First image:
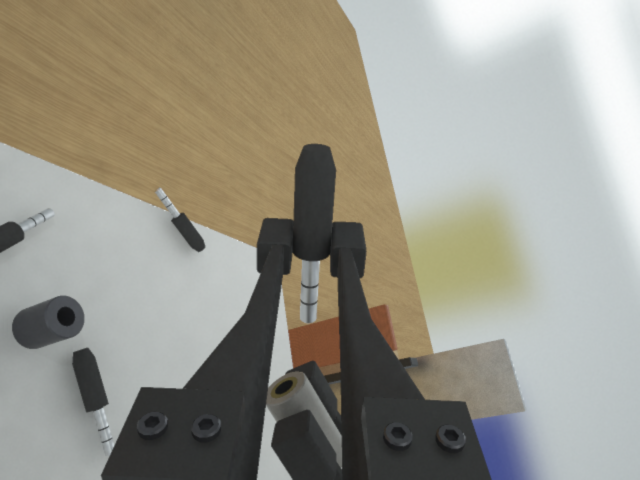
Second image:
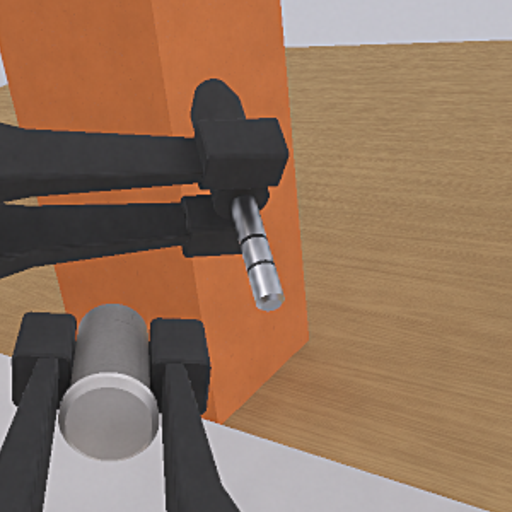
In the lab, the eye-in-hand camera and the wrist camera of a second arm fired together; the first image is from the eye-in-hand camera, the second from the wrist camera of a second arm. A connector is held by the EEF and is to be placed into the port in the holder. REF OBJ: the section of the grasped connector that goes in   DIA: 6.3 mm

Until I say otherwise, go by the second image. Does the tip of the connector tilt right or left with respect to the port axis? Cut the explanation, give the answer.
right

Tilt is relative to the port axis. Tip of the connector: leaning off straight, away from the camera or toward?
Away
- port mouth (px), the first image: (284, 387)
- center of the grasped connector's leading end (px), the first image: (308, 319)
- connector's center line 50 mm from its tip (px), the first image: (314, 199)
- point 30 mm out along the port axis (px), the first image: (237, 310)
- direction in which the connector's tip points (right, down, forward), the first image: [-0.05, 0.88, 0.47]
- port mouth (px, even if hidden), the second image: (112, 334)
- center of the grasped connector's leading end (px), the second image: (271, 305)
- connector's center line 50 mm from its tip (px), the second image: (224, 140)
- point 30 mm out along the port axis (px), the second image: (115, 279)
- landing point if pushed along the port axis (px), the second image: (273, 311)
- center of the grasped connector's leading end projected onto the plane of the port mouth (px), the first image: (311, 326)

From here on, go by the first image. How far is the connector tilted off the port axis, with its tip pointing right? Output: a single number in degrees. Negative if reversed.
-24

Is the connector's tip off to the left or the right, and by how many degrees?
The left, 24°
